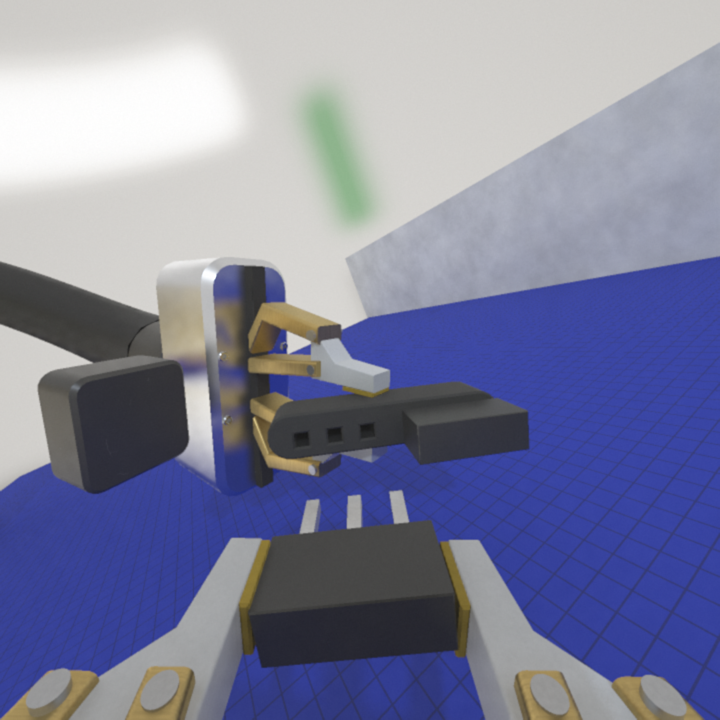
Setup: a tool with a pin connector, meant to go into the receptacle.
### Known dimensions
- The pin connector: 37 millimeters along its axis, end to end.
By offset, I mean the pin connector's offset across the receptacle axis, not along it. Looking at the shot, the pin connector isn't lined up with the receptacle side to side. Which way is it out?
Right
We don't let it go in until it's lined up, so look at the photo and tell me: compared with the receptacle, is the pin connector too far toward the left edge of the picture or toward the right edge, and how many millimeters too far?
Toward the right edge, 2 mm
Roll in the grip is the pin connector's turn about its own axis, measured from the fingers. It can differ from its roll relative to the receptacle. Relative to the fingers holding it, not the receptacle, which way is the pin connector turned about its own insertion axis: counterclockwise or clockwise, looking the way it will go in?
Counterclockwise
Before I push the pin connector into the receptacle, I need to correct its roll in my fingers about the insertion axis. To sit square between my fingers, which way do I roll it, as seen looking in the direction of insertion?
Clockwise
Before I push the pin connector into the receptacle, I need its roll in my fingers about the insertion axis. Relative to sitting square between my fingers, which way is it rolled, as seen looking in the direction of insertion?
Counterclockwise
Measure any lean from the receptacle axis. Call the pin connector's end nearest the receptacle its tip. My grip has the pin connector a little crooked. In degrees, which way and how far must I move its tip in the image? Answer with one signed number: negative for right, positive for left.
8°
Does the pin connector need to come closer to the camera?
Yes.
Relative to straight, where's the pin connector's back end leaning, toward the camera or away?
It's leaning away from the camera.
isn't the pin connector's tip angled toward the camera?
yes
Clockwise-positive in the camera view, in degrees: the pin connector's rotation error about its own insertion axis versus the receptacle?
-2°
